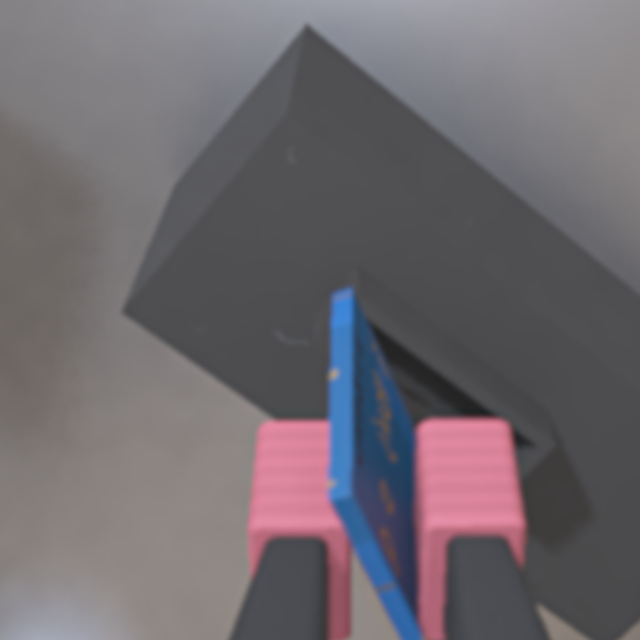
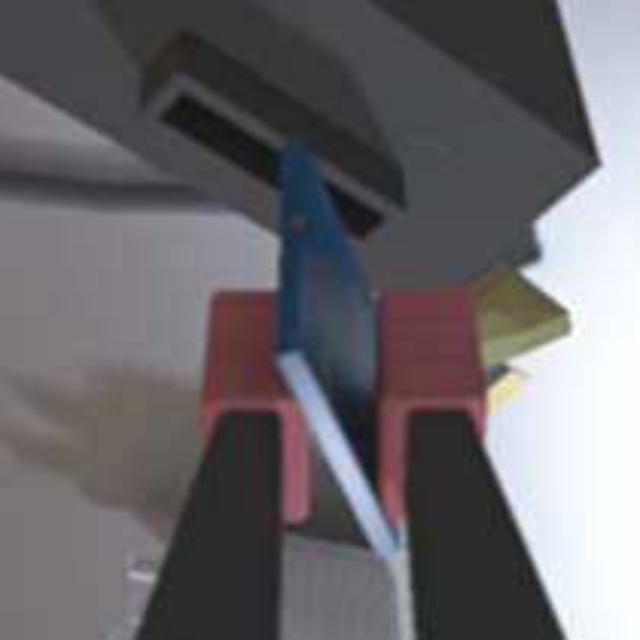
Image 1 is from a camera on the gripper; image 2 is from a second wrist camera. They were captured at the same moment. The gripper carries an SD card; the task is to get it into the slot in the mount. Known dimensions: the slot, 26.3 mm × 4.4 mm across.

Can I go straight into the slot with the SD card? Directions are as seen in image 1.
No. Tilt the SD card's back end 7.5° towards the camera, pivoting on its leading end. Turn it 29.9° counterclockwise, as seen from its back end. Shift the SD card 5.7 mm right and 4.7 mm away from the camera. Then guide it straight in.

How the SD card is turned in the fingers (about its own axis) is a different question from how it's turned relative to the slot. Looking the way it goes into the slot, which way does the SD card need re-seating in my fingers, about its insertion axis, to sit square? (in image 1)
Clockwise
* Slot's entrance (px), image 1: [436, 394]
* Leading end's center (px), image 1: [383, 380]
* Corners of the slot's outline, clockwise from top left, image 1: [357, 311], [537, 445], [511, 471], [331, 340]
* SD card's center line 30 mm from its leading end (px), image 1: [389, 580]
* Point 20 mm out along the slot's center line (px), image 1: [444, 492]
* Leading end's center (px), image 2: [336, 235]
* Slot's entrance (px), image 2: [276, 169]
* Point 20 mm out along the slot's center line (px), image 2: [275, 311]
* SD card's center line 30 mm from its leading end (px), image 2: [340, 443]
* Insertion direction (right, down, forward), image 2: [-0.06, -0.63, 0.77]
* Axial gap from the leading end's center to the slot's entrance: 5.1 mm
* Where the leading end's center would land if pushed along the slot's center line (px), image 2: [334, 201]
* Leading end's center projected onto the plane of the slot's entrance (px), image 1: [383, 358]

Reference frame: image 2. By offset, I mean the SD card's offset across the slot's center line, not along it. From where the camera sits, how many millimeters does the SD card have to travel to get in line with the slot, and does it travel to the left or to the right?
5.9 mm, to the left

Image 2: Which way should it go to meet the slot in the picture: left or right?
Left
